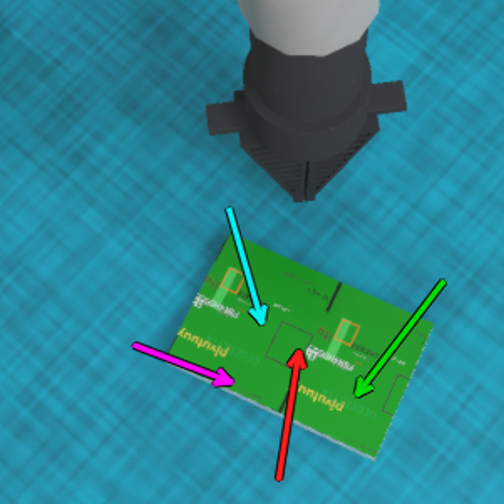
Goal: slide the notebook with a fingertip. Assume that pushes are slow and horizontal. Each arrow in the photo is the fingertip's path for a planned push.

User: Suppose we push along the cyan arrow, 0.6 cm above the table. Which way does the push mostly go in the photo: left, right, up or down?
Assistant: down

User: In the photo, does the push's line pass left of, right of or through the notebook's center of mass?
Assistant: Left of it

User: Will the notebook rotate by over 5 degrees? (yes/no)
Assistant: yes
